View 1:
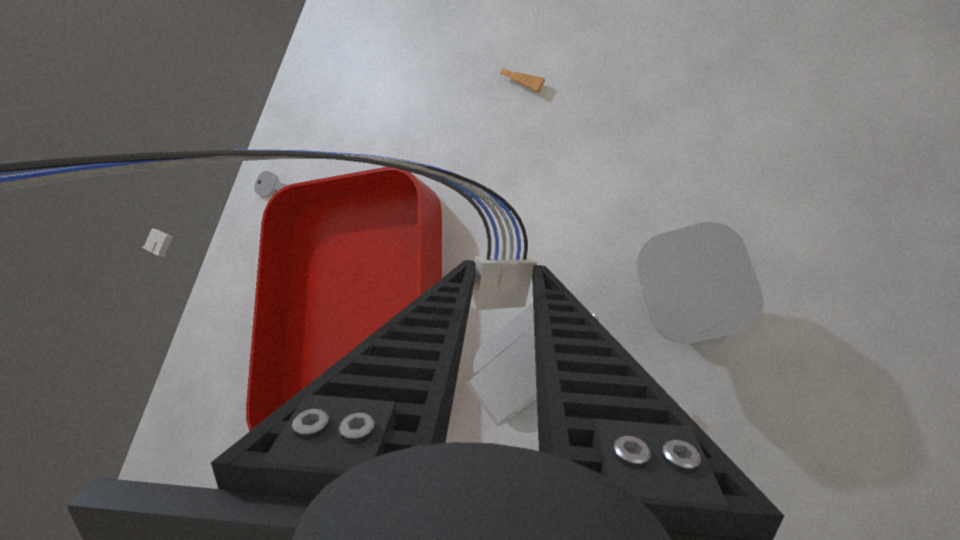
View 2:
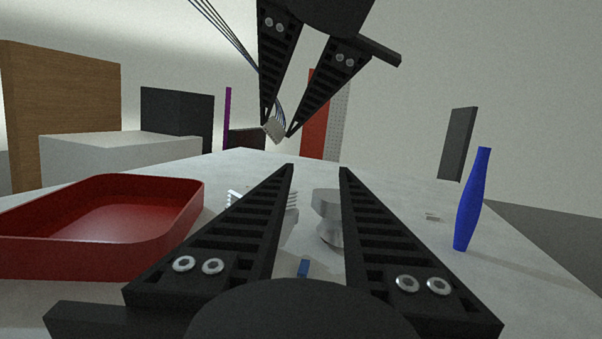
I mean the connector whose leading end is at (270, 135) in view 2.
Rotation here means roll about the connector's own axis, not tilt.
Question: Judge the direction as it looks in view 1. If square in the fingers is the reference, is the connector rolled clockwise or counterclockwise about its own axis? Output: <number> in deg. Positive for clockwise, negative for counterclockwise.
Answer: -28.8
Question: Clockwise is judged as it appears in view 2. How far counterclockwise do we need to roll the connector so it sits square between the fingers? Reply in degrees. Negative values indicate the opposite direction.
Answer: 28.8
